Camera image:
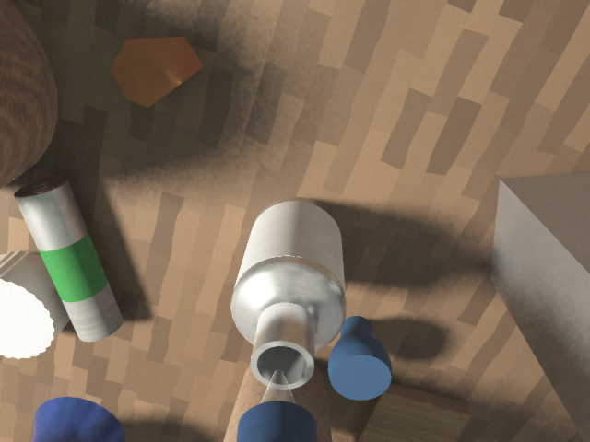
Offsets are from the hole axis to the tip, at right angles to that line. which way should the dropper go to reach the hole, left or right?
right

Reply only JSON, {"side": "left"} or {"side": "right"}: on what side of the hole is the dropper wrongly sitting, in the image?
{"side": "left"}

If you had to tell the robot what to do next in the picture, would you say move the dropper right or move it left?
I'd say move it right.

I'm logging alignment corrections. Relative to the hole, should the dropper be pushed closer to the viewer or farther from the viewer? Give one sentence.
It should be pushed closer to the viewer.

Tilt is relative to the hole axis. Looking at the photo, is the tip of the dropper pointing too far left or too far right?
It's pointing too far left.

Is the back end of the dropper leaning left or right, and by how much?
Right, 4°

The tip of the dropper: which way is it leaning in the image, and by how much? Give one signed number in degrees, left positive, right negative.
4°

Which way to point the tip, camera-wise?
Away from the camera.

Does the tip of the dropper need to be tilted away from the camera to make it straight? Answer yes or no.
yes
